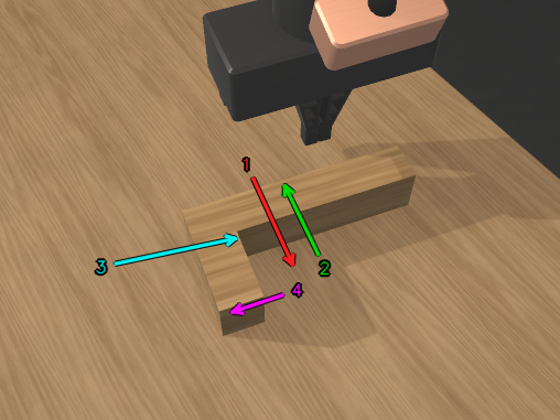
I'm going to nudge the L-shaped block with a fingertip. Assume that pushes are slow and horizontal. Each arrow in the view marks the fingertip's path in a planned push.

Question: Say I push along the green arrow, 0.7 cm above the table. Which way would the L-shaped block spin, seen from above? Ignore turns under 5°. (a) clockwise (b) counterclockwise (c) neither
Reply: b
